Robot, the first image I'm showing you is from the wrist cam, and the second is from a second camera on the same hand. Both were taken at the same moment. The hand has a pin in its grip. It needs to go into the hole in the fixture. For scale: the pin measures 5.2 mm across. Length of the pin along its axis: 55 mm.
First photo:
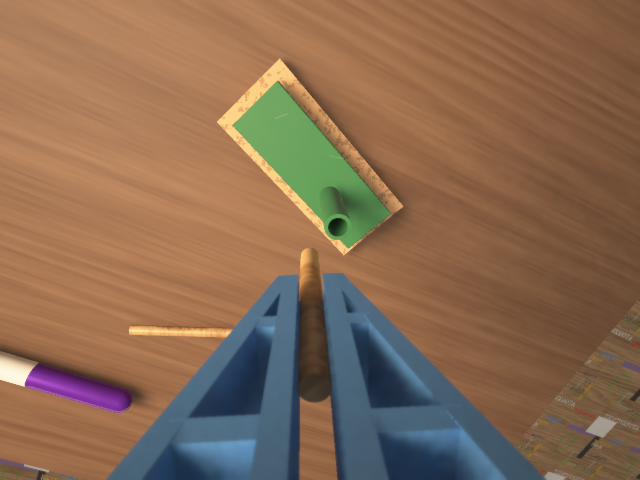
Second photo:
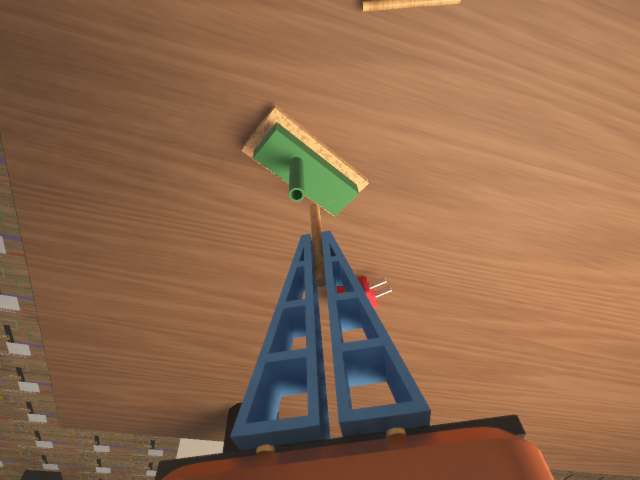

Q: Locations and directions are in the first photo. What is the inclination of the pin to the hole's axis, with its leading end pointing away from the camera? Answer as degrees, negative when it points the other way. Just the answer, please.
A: +2
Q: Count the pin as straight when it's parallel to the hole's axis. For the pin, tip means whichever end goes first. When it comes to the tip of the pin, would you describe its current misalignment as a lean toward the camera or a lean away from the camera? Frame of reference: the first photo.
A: Away
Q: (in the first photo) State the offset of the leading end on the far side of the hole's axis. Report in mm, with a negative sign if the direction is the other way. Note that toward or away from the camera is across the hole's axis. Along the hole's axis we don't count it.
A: +0.5
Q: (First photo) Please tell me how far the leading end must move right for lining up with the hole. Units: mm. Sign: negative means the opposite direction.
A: +10.1
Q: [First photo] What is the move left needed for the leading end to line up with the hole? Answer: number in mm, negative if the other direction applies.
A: -10.1
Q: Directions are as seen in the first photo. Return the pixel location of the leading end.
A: x=309, y=256
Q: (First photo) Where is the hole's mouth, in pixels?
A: x=337, y=227
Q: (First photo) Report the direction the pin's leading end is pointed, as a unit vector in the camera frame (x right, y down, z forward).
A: [-0.04, -0.32, 0.95]
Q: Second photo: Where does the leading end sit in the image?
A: x=314, y=207
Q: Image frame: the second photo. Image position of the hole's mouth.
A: x=296, y=194
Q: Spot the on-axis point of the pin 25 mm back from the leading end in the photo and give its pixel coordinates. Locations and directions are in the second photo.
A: x=317, y=237
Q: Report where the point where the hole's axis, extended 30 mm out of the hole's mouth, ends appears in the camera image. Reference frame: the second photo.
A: x=297, y=224
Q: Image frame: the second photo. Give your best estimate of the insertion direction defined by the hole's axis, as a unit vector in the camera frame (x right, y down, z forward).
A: [-0.05, -0.61, 0.79]
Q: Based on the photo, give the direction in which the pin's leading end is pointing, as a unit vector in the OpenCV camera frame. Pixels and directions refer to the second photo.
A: [-0.06, -0.64, 0.77]
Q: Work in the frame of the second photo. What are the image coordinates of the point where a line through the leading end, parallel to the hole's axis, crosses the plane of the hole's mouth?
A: x=313, y=189
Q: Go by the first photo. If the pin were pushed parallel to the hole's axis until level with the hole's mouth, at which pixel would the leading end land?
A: x=308, y=233
